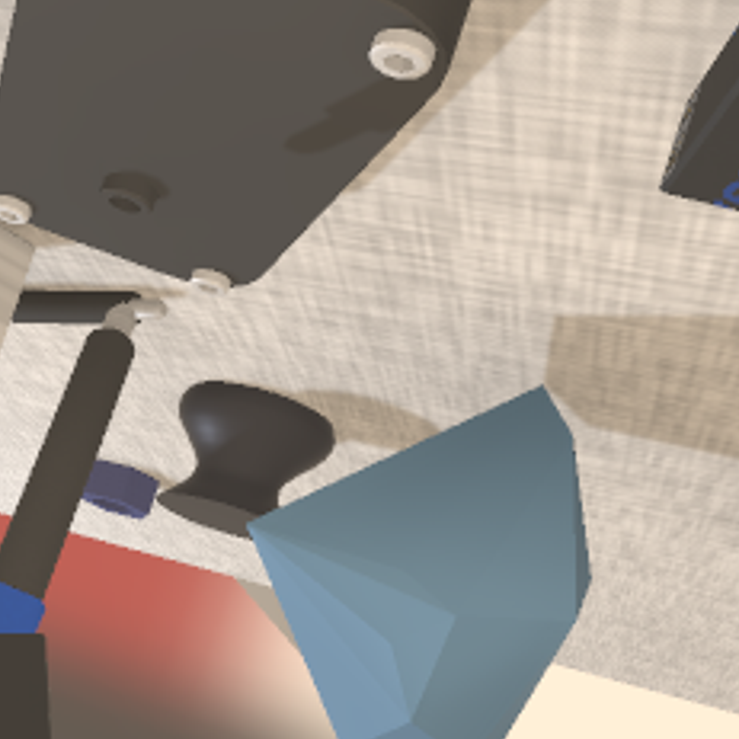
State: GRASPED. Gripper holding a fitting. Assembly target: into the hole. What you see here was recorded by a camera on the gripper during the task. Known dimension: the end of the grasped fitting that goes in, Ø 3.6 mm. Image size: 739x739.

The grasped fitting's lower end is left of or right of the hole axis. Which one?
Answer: right
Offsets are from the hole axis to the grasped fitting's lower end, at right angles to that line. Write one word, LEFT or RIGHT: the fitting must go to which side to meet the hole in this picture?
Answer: LEFT
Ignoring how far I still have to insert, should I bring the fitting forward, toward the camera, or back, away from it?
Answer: I should bring it back.
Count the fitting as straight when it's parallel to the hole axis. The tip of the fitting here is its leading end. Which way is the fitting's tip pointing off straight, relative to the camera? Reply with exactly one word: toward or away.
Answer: away
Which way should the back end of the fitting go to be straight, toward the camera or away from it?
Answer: Away from the camera, by 32°.
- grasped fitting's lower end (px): [124, 310]
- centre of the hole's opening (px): [124, 204]
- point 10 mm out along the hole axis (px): [99, 279]
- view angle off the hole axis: 69°
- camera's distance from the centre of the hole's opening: 18.6 cm
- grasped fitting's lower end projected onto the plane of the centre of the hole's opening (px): [164, 196]
